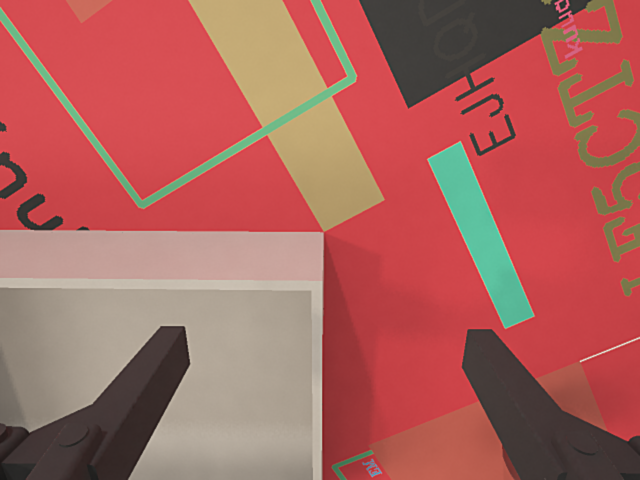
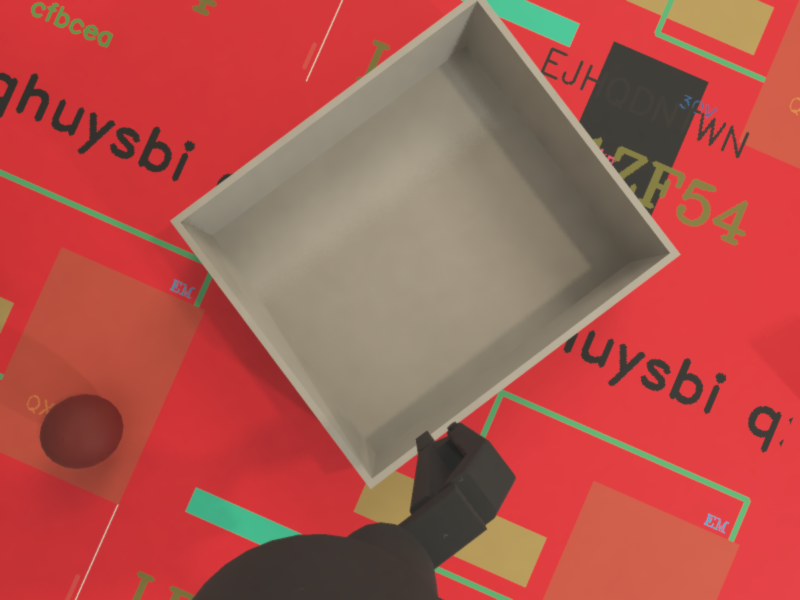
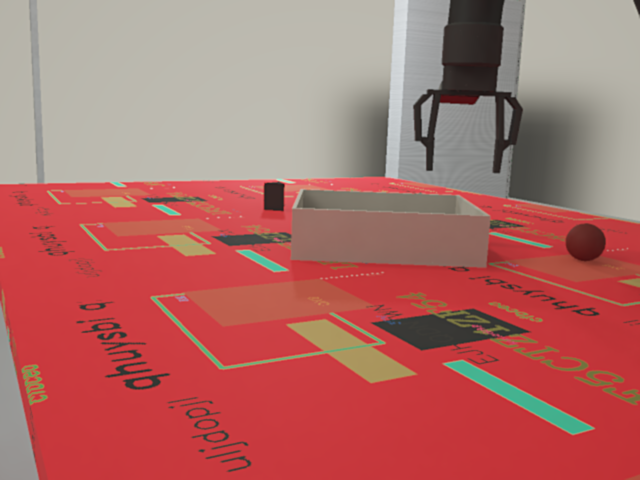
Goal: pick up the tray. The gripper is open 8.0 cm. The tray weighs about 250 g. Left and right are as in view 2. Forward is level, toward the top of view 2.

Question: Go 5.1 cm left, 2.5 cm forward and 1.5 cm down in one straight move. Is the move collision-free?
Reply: Yes.
